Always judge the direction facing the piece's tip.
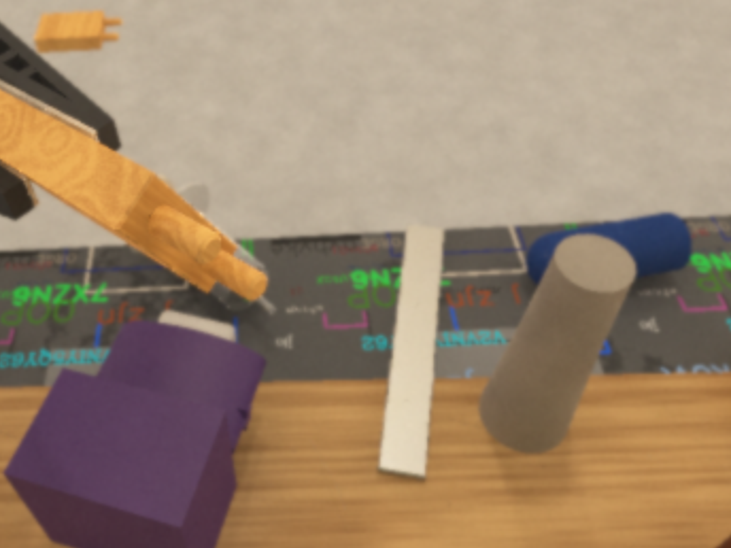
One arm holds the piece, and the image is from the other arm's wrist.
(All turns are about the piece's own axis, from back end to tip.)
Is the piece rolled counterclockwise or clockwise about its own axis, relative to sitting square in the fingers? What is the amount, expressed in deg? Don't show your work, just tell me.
27 deg counterclockwise
